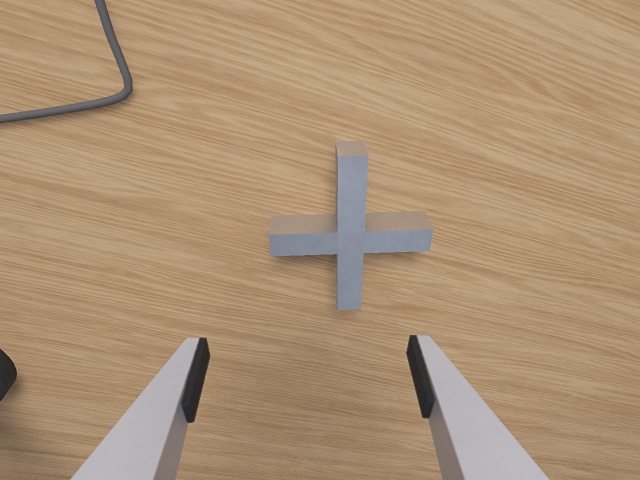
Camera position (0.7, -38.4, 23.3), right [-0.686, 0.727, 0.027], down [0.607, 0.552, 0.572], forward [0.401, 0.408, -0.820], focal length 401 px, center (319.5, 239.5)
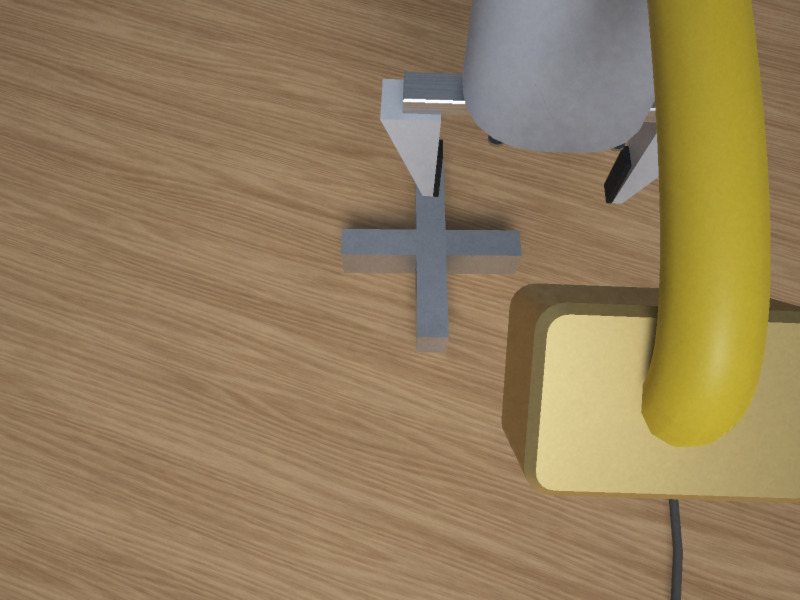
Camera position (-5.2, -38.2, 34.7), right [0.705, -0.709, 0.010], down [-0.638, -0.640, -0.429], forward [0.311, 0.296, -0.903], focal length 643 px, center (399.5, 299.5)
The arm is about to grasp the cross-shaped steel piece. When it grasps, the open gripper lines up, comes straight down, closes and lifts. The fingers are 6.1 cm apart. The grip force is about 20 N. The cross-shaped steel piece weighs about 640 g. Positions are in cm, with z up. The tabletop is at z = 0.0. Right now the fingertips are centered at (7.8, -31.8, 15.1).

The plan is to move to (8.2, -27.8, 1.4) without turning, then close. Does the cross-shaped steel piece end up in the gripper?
Yes.
